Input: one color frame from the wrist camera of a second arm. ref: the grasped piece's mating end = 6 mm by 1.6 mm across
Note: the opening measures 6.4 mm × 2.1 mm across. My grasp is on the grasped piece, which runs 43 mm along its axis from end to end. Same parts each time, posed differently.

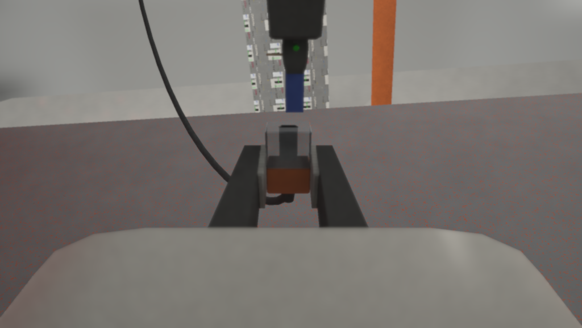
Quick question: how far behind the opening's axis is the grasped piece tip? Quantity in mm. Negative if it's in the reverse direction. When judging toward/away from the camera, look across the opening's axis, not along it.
-2.3

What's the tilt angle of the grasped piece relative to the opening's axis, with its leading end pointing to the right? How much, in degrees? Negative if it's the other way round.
0

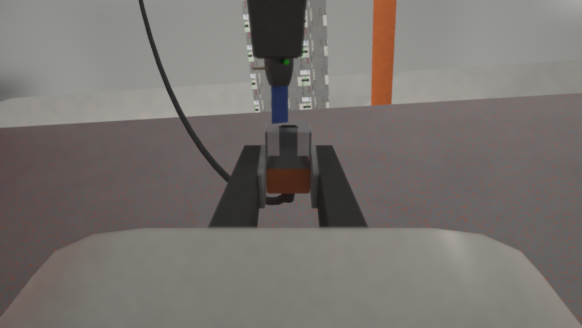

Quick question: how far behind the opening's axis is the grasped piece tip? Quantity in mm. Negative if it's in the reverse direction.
0.1

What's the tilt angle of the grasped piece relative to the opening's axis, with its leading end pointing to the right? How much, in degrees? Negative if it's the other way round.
0

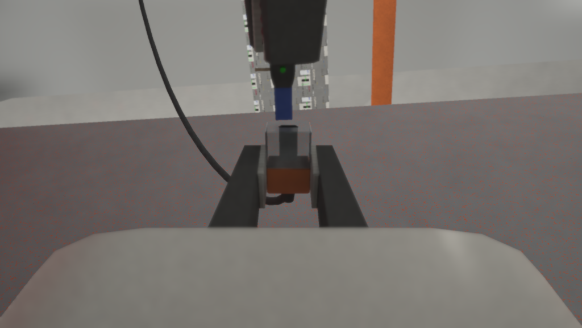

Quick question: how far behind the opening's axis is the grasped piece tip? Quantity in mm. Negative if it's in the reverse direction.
3.5

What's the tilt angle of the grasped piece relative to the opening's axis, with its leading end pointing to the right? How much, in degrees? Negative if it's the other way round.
1

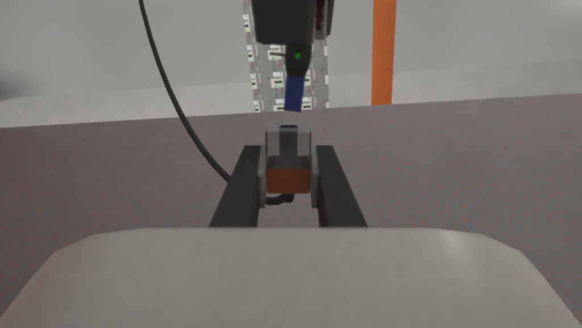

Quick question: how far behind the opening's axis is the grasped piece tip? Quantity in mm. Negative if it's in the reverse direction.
0.1

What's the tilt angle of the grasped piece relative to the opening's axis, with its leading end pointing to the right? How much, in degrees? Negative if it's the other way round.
-5

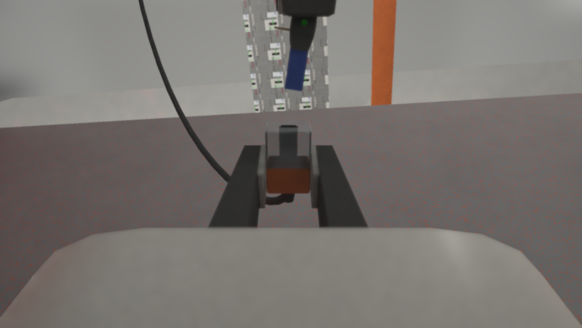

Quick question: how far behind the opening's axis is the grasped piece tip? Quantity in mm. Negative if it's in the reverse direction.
1.2

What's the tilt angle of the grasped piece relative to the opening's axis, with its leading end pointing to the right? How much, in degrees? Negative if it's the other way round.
-8

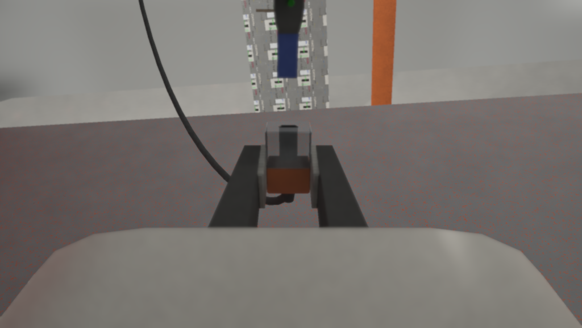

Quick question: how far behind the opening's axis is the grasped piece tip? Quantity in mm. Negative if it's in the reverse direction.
-8.2

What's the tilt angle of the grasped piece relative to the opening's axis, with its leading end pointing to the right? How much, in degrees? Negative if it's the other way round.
-1

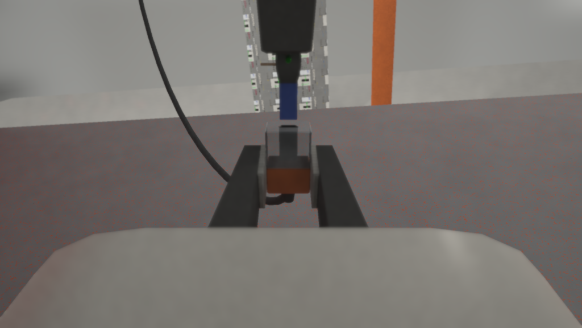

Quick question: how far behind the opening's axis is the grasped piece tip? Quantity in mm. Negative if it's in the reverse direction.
0.0

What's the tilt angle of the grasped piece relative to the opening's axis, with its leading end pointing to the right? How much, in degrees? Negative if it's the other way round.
0

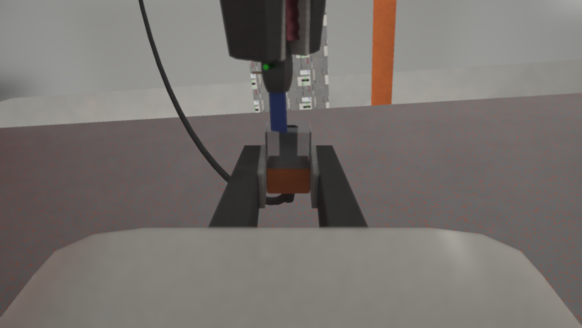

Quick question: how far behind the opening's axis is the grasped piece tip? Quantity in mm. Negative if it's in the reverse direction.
-8.0

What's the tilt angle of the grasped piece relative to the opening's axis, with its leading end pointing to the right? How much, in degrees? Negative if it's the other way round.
2
